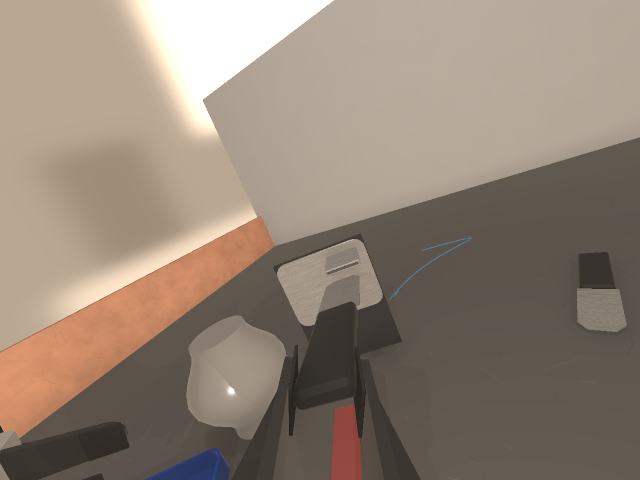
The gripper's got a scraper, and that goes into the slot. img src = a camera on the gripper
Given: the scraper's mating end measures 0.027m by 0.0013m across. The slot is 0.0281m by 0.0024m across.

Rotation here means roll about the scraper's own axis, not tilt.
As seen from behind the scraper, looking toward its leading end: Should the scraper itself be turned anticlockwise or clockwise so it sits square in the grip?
Clockwise
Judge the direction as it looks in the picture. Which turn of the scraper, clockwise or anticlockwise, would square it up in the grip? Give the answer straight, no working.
Clockwise
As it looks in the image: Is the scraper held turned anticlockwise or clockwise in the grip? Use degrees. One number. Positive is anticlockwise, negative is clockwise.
25
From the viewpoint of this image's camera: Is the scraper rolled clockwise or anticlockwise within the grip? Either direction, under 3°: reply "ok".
Anticlockwise
